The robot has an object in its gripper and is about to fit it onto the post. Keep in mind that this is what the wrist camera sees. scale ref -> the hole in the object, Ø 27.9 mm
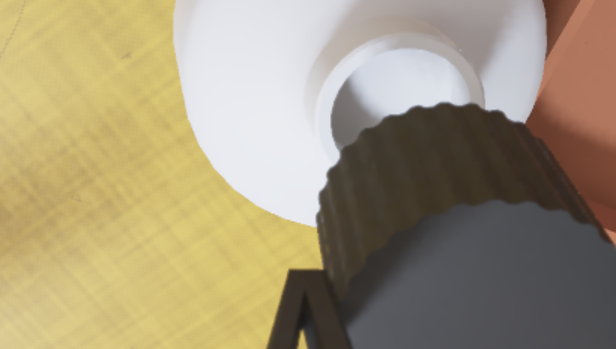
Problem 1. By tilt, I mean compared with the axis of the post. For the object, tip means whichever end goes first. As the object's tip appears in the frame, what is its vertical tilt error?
Tip tilted up
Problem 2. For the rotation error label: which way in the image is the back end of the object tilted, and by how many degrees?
Left, 6°
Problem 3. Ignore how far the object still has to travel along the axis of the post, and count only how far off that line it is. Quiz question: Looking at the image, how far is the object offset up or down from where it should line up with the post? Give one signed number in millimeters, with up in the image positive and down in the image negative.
-3.8 mm
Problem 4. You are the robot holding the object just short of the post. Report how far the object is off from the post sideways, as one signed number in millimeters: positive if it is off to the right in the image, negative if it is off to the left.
-1.5 mm
